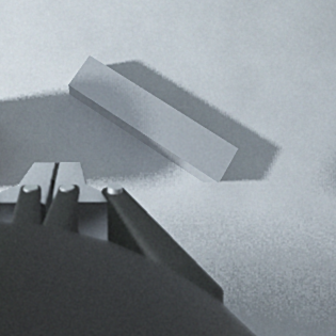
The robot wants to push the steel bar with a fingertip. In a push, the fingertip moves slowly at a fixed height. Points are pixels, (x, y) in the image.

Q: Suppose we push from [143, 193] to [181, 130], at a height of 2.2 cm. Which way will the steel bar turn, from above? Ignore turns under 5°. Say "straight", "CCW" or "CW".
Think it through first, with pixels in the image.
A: In the image, it goes mostly up.
The center of mass is at [146, 119].
The push's line passes right of the center of mass.
Pushing up, right of the center of mass, turns it counterclockwise.
Answer: CCW
